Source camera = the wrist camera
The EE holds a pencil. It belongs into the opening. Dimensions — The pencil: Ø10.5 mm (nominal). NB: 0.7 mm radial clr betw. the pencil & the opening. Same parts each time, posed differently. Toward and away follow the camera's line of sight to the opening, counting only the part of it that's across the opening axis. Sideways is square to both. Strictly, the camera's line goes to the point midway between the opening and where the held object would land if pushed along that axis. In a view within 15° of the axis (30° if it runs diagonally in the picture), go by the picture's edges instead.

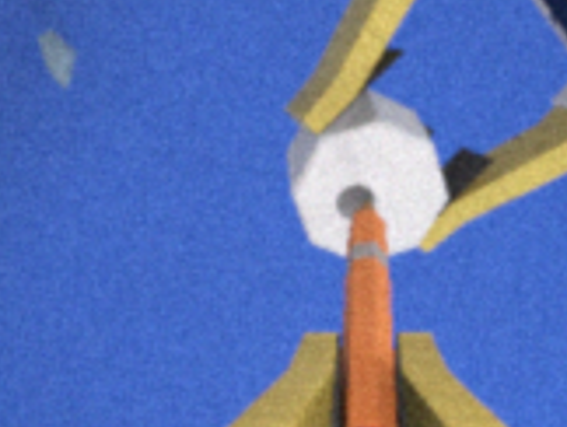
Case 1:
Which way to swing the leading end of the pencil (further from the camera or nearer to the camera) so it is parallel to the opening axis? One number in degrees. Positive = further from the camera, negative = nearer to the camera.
-5.2

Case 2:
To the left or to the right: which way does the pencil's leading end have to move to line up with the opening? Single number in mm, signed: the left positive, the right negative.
3.4

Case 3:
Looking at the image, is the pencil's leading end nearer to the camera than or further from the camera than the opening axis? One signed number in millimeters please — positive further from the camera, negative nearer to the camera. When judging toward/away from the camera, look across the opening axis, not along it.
-0.8
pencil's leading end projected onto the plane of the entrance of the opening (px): (366, 197)
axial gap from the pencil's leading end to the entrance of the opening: 1.8 mm

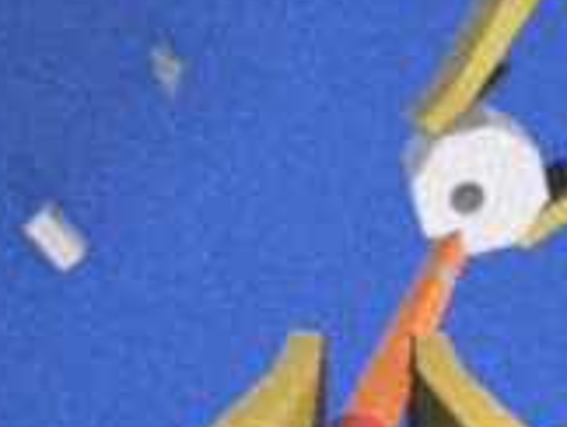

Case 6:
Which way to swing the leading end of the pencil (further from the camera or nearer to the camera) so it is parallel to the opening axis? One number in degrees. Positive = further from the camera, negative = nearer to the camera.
-12.3

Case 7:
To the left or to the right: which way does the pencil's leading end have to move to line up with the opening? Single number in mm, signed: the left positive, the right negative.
-6.4

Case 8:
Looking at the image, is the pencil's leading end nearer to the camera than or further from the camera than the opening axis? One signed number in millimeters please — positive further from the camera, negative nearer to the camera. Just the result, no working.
-4.7
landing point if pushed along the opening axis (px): (443, 193)

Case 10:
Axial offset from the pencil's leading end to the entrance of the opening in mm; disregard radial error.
Can't tell exactly at this size: probably 5 to 34 mm. A closer look would settle it.

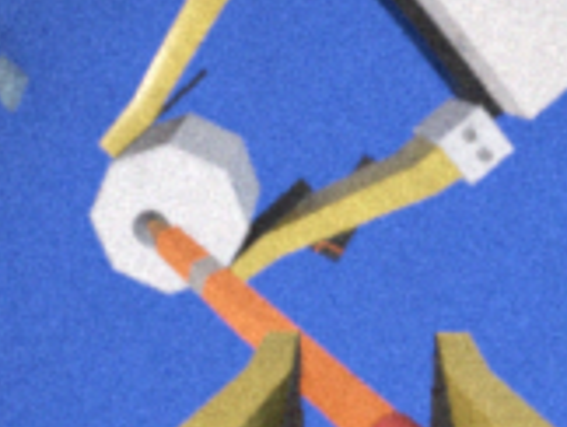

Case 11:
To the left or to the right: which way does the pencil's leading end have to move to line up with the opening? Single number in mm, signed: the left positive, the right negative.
-2.5

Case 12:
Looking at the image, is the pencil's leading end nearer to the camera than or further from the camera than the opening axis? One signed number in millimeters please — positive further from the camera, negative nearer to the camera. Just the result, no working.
-4.1
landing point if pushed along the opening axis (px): (150, 213)
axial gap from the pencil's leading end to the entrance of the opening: 4.4 mm

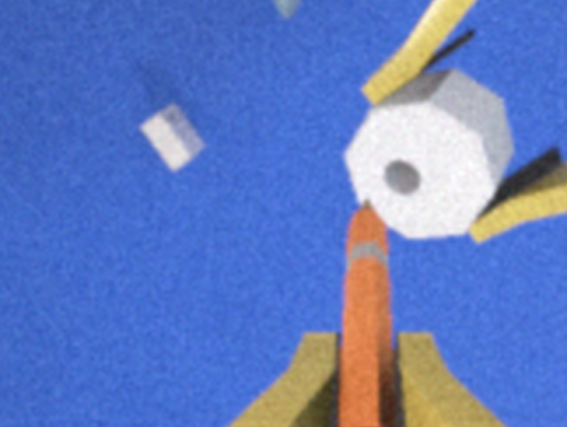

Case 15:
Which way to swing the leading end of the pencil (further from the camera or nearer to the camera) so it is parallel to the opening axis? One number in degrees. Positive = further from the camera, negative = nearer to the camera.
-16.1

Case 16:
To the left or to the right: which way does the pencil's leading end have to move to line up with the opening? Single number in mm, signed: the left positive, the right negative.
-4.5

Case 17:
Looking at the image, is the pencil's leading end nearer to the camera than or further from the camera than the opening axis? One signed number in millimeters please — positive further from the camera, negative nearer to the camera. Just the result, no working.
6.4
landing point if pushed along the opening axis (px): (379, 184)
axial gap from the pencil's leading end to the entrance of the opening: 10.4 mm

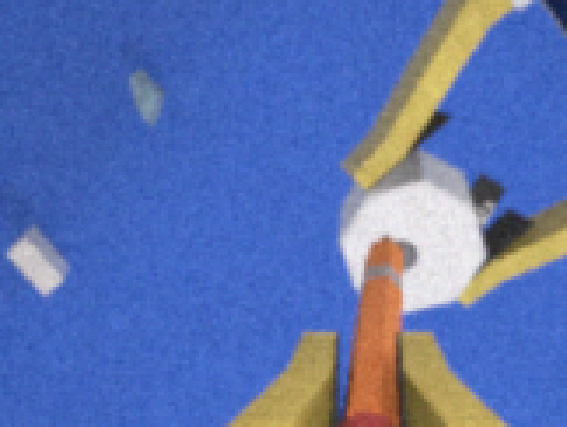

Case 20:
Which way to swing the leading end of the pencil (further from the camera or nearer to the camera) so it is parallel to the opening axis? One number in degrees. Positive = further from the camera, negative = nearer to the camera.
-7.2

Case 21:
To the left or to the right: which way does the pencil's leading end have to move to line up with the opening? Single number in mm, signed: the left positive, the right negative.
-3.5

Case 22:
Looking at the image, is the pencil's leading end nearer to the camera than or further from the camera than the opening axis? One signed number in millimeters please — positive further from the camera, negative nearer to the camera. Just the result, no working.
-12.1
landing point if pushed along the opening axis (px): (385, 221)
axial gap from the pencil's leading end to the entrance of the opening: 9.9 mm

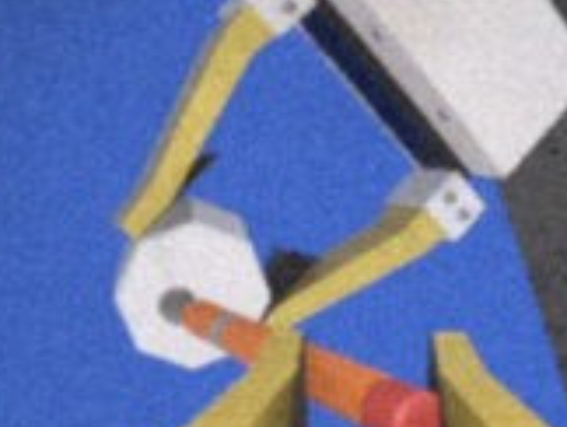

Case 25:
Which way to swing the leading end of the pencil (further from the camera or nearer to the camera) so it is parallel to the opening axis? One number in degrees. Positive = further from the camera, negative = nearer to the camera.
-10.6

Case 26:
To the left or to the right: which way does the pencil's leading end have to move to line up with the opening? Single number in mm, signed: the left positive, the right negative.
0.0

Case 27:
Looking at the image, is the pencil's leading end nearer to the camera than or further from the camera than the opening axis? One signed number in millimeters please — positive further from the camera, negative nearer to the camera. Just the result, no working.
-0.6
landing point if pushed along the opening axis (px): (177, 304)

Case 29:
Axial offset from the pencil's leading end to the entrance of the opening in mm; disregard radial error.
Can't tell exactly at this size: probably 0 to 7 mm. A closer look would settle it.

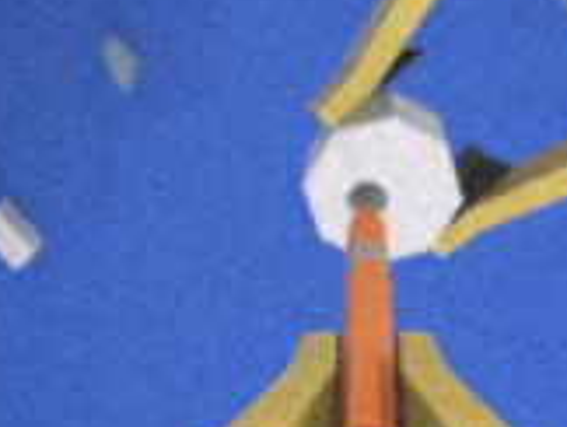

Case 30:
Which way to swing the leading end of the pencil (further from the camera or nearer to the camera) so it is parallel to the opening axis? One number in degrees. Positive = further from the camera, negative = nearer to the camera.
0.0

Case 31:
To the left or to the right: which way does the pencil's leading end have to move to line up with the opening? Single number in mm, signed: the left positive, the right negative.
0.0

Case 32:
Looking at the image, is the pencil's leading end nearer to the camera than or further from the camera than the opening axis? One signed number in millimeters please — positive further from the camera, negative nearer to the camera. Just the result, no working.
0.0
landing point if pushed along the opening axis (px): (367, 199)

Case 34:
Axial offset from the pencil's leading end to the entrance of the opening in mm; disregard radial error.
Can't tell exactly at this size: probably 0 to 4 mm. A closer look would settle it.
